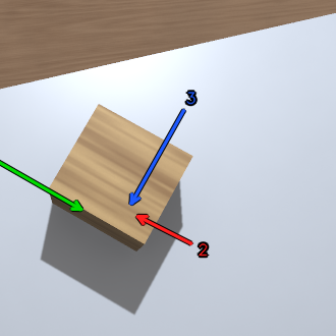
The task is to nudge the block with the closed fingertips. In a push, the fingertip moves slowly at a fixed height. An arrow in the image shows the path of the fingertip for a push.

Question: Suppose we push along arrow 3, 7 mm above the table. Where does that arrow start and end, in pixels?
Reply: From (183, 110) to (131, 203)

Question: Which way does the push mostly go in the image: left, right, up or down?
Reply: down

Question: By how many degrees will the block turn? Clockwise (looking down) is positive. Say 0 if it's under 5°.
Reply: 46
